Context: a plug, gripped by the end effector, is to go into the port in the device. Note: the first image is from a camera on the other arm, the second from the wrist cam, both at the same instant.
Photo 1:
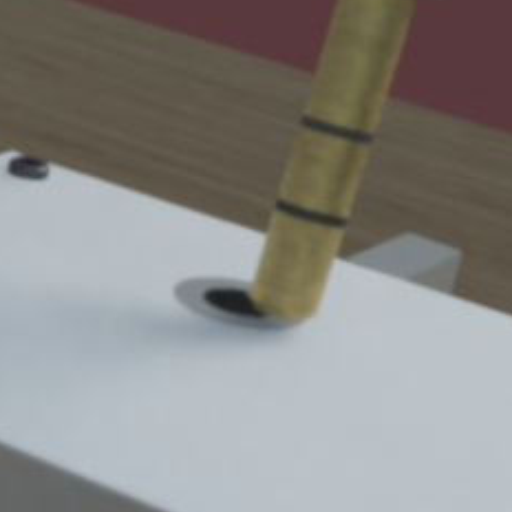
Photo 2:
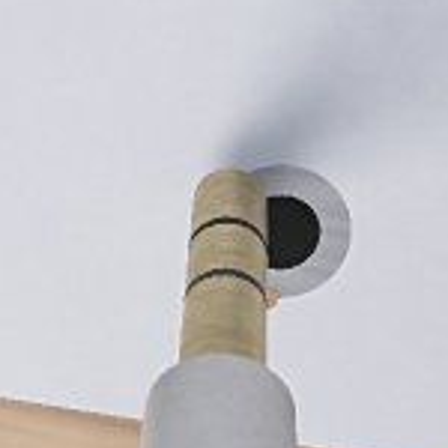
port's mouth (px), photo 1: [240, 302]
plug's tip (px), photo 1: [279, 314]
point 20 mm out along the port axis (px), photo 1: [287, 92]
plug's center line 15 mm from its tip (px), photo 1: [330, 151]
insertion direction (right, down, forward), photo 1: [-0.15, 0.89, 0.43]
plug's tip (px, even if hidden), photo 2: [230, 195]
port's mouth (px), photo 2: [280, 232]
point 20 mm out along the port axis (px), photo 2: [293, 325]
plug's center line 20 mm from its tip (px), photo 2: [224, 329]
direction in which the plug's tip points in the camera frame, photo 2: [0.04, -0.54, 0.84]
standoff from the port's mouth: 1 mm
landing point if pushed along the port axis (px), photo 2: [230, 190]
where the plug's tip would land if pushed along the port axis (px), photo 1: [276, 328]

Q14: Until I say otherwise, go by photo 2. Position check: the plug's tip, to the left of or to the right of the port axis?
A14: left

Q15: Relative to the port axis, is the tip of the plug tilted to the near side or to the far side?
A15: near side

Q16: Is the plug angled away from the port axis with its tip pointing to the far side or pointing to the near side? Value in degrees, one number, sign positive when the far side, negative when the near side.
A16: -11

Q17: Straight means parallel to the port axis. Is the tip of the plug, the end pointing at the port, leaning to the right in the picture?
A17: Yes

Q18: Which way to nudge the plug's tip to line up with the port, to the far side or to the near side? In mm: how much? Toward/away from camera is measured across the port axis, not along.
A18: 4 mm to the far side
